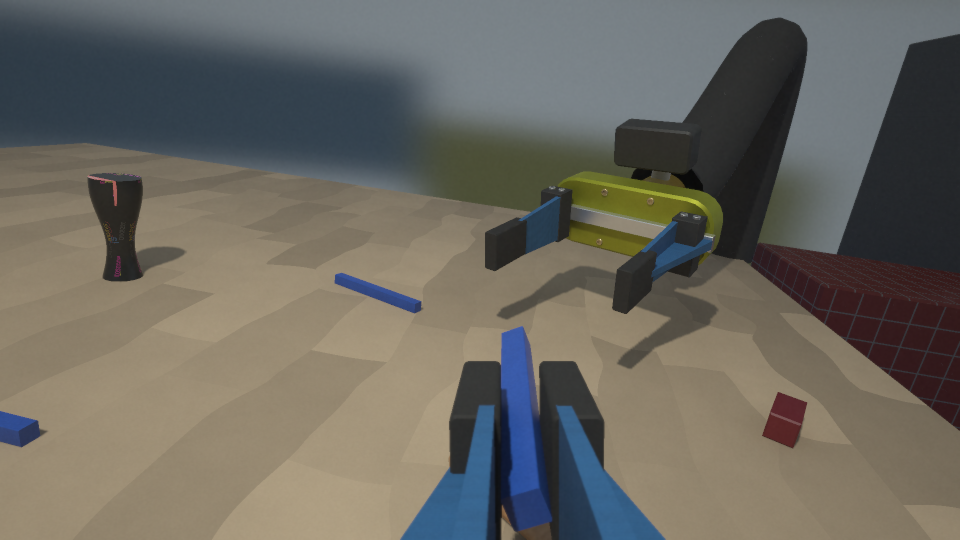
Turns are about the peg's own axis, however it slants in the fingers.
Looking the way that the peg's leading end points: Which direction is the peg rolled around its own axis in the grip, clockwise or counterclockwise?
Counterclockwise
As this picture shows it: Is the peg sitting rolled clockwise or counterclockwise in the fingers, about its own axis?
Counterclockwise
